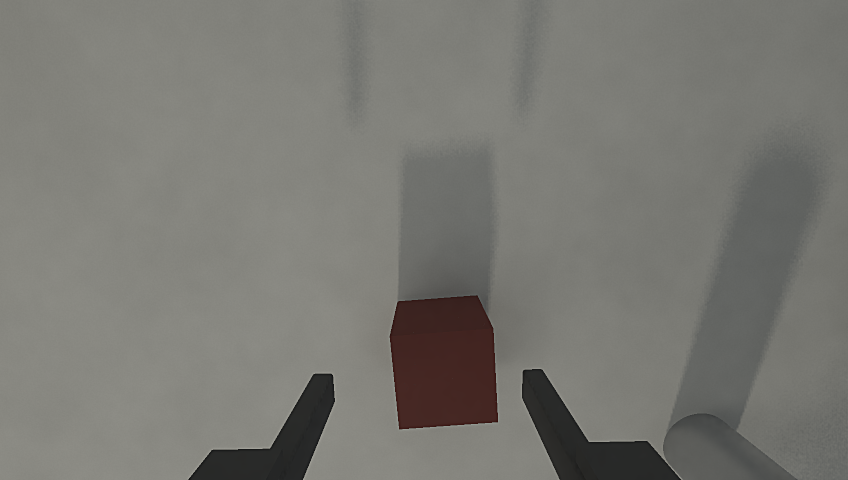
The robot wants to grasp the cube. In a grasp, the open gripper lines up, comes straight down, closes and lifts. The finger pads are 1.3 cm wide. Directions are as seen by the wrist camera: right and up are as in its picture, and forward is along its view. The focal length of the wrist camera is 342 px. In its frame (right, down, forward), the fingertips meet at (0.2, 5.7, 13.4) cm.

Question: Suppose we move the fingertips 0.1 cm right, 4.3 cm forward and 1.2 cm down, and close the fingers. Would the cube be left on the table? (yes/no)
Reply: no

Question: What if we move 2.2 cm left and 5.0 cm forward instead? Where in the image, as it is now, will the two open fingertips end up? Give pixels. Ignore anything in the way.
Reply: (318, 346) and (454, 344)

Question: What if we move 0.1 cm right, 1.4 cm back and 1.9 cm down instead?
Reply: (327, 457) and (534, 453)

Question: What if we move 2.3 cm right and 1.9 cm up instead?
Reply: (393, 338) and (579, 334)

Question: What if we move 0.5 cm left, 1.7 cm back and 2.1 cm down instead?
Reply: (305, 470) and (519, 466)

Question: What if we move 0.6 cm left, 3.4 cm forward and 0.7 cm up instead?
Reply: (340, 343) and (489, 340)

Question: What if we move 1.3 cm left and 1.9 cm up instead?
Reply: (302, 338) and (488, 334)

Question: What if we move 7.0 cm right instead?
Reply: (514, 386) and (700, 382)

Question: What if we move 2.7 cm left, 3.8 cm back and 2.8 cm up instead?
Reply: (202, 344) and (462, 339)
